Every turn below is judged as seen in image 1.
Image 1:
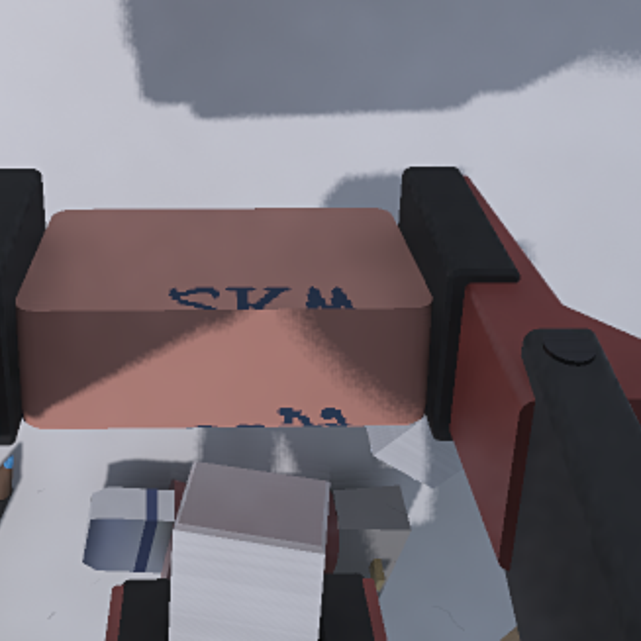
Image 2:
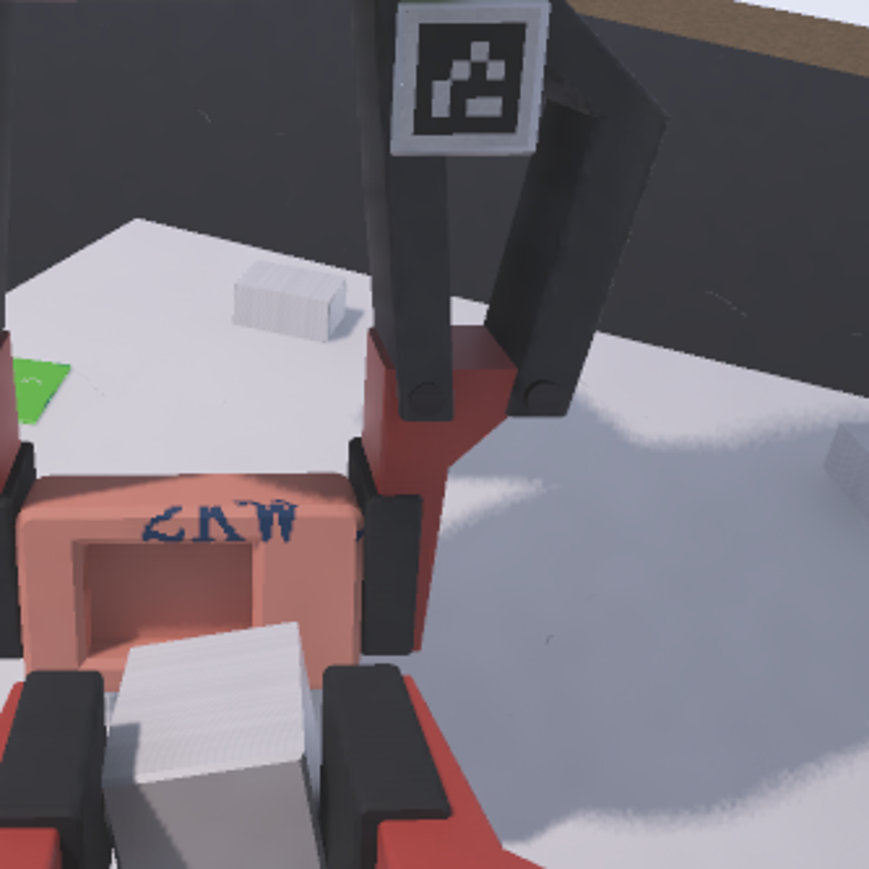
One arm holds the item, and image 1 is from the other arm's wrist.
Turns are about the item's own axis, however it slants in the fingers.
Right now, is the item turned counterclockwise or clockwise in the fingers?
Clockwise
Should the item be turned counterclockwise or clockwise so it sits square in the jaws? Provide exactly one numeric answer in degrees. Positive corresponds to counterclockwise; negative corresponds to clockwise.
10.2
